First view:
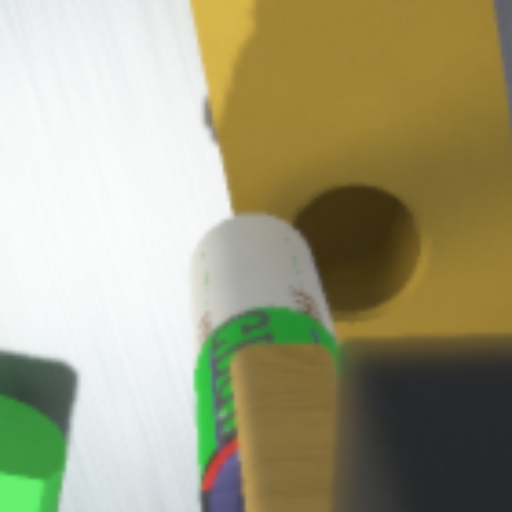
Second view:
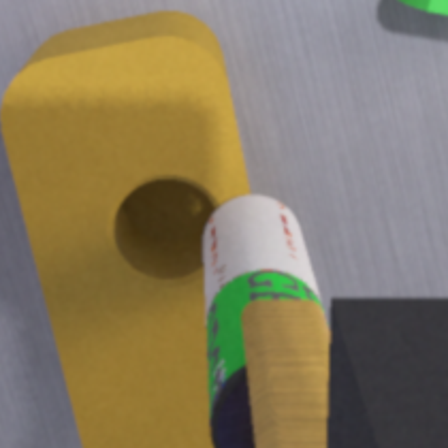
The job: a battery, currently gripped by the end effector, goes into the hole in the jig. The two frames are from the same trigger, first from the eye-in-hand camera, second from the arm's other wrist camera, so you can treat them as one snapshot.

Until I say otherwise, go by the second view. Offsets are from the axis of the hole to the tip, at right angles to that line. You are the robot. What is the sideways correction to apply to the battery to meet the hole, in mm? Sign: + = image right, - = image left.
-16.2 mm
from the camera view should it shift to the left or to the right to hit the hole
to the left
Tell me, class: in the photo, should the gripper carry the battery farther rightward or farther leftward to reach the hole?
It should carry it farther leftward.
